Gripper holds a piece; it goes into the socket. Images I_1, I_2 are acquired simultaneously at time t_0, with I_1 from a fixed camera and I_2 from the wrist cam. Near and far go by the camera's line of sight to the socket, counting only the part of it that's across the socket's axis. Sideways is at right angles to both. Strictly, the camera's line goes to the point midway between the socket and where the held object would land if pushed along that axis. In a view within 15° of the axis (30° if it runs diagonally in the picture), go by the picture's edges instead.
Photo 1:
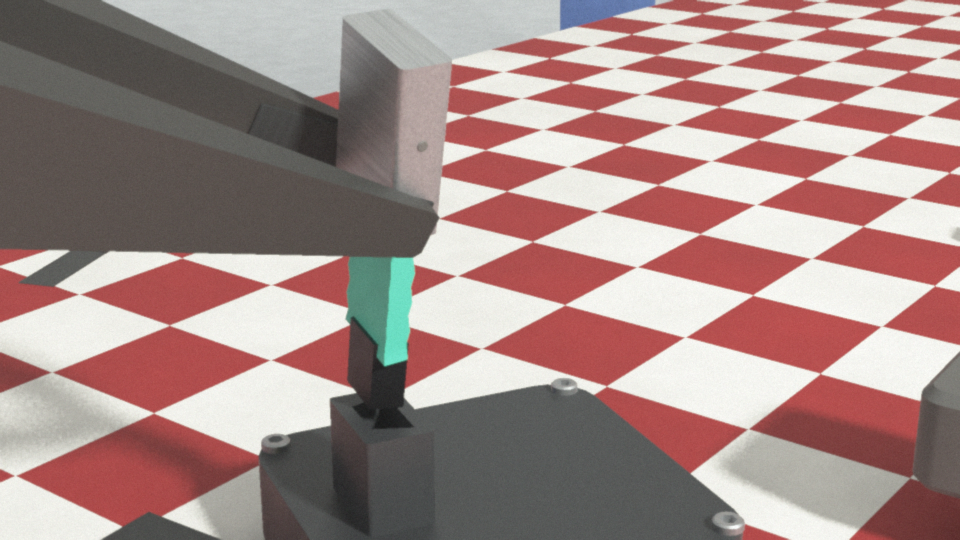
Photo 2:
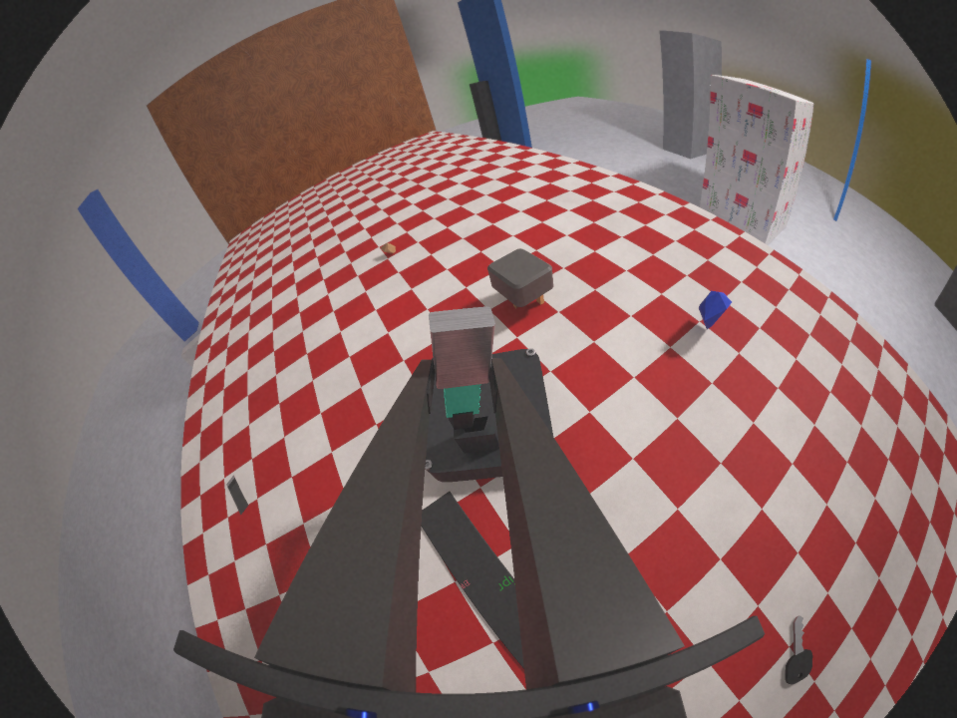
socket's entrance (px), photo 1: (380, 414)
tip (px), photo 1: (372, 391)
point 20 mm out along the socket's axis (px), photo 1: (377, 325)
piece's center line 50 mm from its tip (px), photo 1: (386, 188)
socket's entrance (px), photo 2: (473, 424)
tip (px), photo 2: (462, 423)
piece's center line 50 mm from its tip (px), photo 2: (461, 370)
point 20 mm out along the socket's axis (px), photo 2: (464, 407)
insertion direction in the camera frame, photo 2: [0.22, 0.59, 0.78]
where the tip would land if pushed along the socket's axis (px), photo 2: (463, 425)
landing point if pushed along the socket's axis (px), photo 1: (372, 402)
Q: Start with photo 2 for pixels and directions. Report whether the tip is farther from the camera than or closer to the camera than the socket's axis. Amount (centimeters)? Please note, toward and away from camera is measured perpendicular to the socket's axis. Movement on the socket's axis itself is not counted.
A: farther, 0.28 cm
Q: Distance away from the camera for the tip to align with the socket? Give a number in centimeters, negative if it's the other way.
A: -0.28
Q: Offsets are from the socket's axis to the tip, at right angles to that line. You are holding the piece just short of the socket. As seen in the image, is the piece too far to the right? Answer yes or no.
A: No
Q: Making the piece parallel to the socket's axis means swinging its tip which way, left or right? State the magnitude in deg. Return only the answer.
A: right, 13.2 degrees
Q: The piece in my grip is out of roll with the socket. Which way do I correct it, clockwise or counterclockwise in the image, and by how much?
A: Clockwise, by 7.8°.
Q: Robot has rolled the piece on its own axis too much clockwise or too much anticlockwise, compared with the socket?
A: anticlockwise
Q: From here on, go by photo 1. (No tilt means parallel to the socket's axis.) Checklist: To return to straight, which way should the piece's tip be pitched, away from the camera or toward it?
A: The tip should be pitched 13.9° toward the camera.
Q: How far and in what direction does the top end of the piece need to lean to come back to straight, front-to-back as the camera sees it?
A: 13.9° away from the camera
